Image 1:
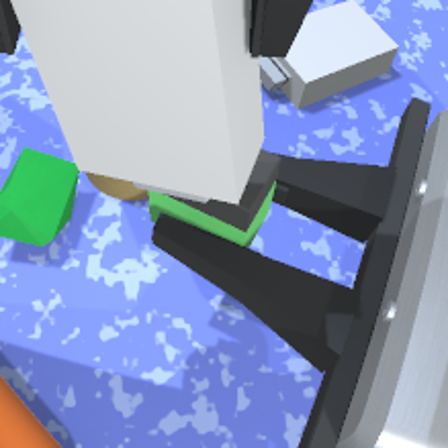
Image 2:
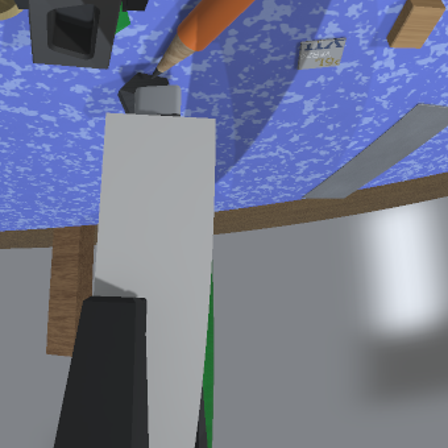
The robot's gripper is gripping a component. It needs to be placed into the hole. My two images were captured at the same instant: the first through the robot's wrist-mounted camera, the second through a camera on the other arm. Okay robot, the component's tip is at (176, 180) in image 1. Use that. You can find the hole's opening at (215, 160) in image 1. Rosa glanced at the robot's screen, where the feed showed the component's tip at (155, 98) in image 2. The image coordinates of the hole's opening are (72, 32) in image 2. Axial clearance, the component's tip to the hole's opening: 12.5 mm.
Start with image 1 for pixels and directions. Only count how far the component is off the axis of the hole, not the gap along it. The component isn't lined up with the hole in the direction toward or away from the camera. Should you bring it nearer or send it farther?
Farther

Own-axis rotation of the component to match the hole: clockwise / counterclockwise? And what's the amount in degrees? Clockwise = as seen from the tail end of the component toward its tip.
Clockwise, 8 deg

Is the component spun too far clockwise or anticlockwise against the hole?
anticlockwise

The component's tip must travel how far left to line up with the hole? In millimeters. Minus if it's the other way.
-7.7

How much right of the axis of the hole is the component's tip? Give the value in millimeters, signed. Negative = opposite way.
-7.7

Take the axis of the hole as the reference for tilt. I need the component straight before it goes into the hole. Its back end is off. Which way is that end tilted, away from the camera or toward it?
Away from the camera.

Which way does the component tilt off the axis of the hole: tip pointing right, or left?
Right

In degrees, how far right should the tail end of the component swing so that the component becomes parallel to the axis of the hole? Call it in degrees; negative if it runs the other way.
9
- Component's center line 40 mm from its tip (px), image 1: (137, 13)
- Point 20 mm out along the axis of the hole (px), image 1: (220, 100)
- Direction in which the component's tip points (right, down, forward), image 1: [0.16, 0.56, 0.81]
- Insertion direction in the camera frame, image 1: [0.01, 0.49, 0.87]
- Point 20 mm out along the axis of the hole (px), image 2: (61, 126)
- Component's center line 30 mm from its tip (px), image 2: (147, 265)
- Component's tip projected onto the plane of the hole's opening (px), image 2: (155, 43)
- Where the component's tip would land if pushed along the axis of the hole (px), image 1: (176, 214)
